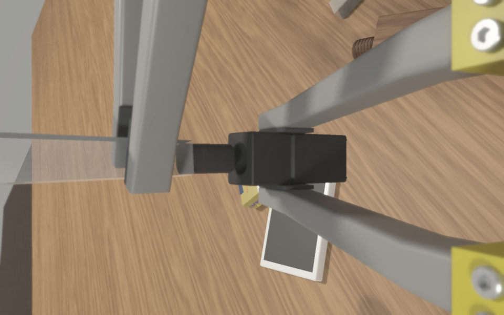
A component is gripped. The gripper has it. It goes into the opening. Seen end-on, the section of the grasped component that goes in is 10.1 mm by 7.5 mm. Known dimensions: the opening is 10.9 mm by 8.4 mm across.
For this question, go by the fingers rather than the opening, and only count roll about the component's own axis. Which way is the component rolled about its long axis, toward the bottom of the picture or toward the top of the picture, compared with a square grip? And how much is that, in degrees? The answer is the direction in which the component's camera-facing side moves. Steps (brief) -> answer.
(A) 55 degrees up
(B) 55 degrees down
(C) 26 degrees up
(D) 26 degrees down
Across its tip, its midline runs from (229, 144) to (230, 172)
Square in the fingers, that would run from (232, 145) to (227, 171)
So it's rolled about 26° toward the top of the picture
Answer: C
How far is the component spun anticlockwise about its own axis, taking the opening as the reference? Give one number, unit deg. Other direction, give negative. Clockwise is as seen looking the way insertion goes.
+6
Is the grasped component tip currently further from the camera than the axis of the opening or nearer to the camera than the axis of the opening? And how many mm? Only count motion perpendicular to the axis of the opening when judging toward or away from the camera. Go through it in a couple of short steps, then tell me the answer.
Tip at (230, 158), opening at (239, 158)
Gap along the axis ≈ 2.8 mm
Pushed straight in, it lands at (236, 158)
Its miss has a component of 2.7 px further from the camera
Scale that way ≈ 1.57 px/mm
Offset = 2.7 / 1.57 = 1.7 mm
Answer: Further, 1.7 mm
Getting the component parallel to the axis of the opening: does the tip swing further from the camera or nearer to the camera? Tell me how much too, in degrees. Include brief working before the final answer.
If it were straight, the component would be seen about 58° from end-on
It's seen about 63° from end-on
Its back end leans 63 - 58 = 5° further from the camera, so its tip points nearer to the camera
Answer: Further, 5 degrees
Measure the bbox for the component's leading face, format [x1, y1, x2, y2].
[225, 144, 234, 172]
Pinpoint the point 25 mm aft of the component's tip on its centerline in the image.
(159, 158)
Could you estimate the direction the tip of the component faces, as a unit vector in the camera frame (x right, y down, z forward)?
[0.87, 0.00, 0.49]
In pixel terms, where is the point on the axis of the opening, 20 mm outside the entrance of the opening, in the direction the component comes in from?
(186, 158)
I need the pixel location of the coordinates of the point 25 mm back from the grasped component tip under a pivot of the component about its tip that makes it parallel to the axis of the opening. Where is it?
(161, 158)
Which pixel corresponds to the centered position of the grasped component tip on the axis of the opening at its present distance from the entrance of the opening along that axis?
(232, 158)
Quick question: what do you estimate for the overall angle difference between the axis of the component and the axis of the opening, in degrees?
5 degrees
